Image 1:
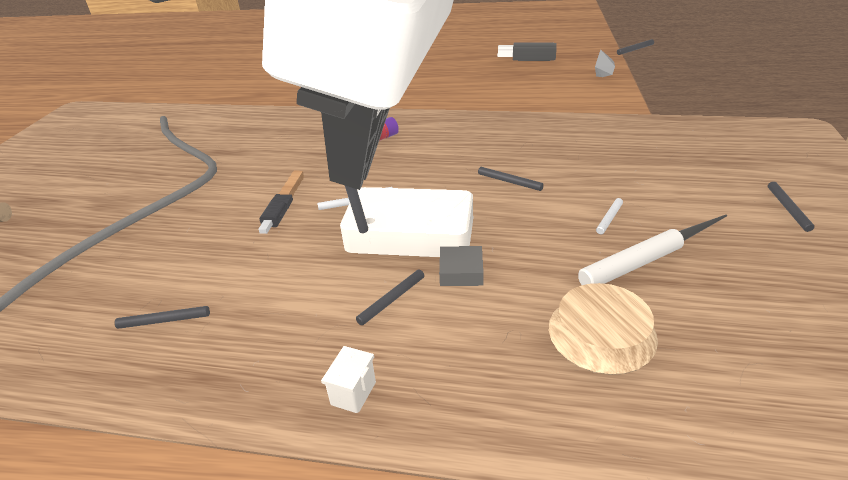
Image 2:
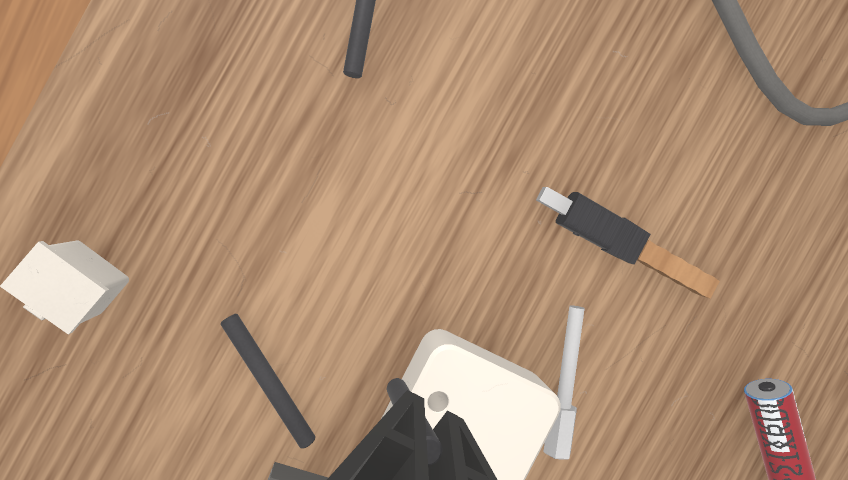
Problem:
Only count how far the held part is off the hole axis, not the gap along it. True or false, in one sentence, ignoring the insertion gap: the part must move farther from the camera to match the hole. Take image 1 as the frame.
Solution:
True, it must move farther from the camera.

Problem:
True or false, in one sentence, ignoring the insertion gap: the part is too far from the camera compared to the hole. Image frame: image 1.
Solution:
False, it is not too far from the camera.

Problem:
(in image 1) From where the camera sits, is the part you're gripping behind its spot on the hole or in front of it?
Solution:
In front

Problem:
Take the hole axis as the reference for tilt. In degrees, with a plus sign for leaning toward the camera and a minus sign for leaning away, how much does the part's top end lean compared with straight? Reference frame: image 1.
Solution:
-1.6°

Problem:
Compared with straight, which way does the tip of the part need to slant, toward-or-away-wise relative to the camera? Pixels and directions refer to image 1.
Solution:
Away from the camera

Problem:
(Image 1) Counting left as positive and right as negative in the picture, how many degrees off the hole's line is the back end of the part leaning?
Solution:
6.8°

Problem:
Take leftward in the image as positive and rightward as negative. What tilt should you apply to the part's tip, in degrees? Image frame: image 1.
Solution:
6.8°

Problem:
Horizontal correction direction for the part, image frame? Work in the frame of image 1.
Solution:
right

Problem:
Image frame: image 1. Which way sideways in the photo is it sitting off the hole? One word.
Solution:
left

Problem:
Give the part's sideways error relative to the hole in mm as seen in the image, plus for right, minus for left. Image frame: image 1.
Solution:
-4 mm
